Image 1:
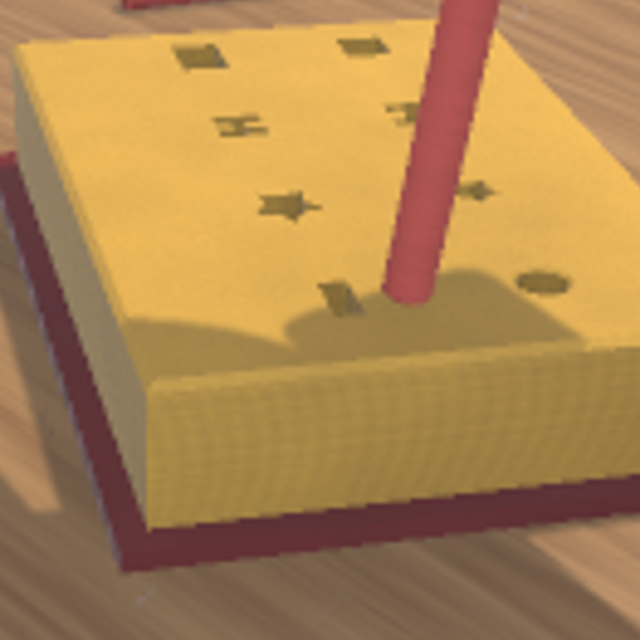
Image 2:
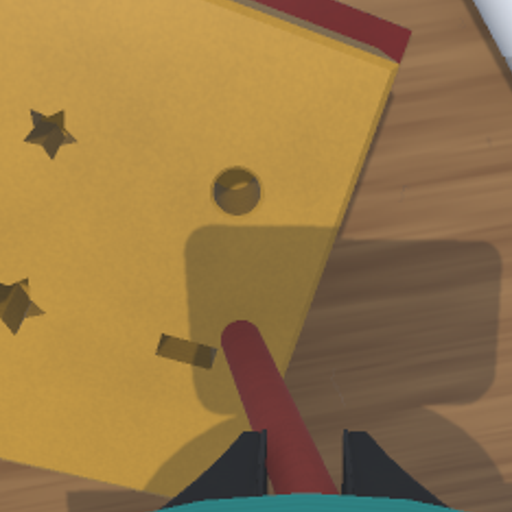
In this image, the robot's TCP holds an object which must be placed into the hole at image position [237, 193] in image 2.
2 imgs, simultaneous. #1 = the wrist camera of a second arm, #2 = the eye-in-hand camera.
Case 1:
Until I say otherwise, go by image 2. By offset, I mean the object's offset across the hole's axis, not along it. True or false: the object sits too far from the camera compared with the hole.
True

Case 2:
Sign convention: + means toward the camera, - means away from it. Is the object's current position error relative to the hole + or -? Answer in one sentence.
The error is -.

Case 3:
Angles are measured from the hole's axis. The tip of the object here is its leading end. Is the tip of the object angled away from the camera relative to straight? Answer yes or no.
yes

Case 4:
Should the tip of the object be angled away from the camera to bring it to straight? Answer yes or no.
no

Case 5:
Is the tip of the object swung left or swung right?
It's swung left.

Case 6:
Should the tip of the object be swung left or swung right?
It should be swung right.
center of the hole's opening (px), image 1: (542, 280)
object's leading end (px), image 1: (406, 293)
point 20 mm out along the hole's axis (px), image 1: (562, 139)
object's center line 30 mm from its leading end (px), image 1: (455, 71)
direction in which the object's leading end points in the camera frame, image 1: [-0.14, 0.70, 0.70]
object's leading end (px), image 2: (240, 338)
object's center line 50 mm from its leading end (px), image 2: (297, 473)
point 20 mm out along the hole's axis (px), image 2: (242, 229)
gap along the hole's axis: 4 mm
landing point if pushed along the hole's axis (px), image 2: (239, 329)
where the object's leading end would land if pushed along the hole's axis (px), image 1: (404, 320)

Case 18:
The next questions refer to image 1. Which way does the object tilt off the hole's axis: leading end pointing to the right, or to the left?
left

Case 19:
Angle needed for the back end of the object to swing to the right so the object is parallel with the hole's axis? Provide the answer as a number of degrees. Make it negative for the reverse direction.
-7
